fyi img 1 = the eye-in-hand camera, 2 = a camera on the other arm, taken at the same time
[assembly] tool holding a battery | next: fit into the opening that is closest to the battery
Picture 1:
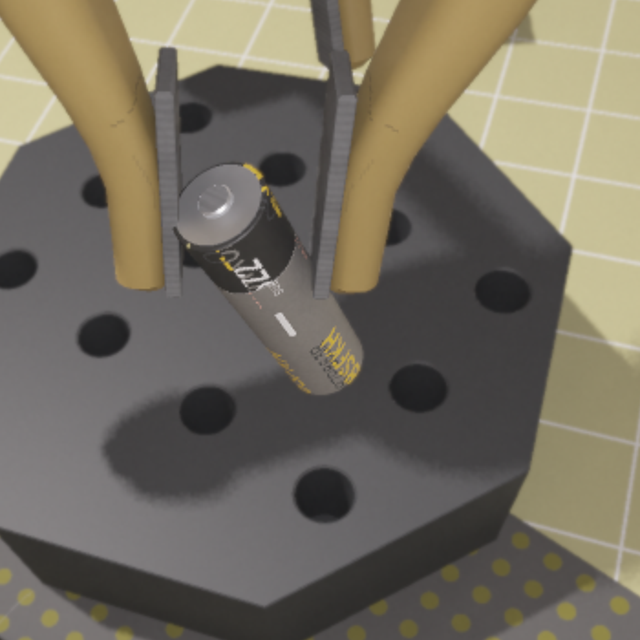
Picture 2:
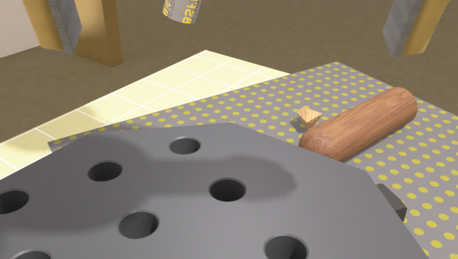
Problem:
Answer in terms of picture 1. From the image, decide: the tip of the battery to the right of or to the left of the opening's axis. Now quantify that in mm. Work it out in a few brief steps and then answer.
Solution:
Tip at [326, 360], opening at [324, 493]
Gap along the axis ≈ 63.9 mm
Pushed straight in, it lands at [325, 499]
Its miss has a component of 1.2 px right
Scale that way ≈ 3.96 px/mm
Offset = 1.2 / 3.96 = 0.3 mm
=> 0.3 mm right

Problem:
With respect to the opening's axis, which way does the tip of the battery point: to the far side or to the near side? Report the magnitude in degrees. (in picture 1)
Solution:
7 degrees to the far side

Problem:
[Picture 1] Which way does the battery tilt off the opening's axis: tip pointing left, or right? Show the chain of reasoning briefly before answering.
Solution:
Tip at [326, 360]
50 mm back along its center line: [217, 204]
If it were straight, that would be at [326, 155]
The difference has a component of 109.2 px left
At about 7.38 px/mm, that's 109.2 / 7.38 = 14.8 mm
Its rear end leans asin(14.8 / 50) = 17° that way, so its tip points right
=> right

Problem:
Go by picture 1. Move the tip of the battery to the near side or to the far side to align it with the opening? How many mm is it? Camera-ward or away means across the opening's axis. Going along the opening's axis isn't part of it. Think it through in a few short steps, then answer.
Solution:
Picture 1: tip at [326, 360], opening at [324, 493]
Picture 2: tip at [178, 17], opening at [184, 145]
Let g be the gap along the axis, d the offset away from picture 1's camera, and s the offset to the right in picture 1
s ≈ 0.3 mm
In picture 1 it looks 24.9 mm out along the axis: 0.41 g + 0.91 d = 24.9
In picture 2 it looks 54.5 mm out along the axis: 0.84 g - 0.48 d + 0.24 s = 54.5
Solving: g = 64.0 mm, d = -1.5 mm
=> 1.5 mm to the far side
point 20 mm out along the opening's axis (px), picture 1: [324, 458]
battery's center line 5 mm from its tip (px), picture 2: [181, 5]
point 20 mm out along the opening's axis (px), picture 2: [182, 109]
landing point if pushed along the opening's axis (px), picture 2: [185, 143]
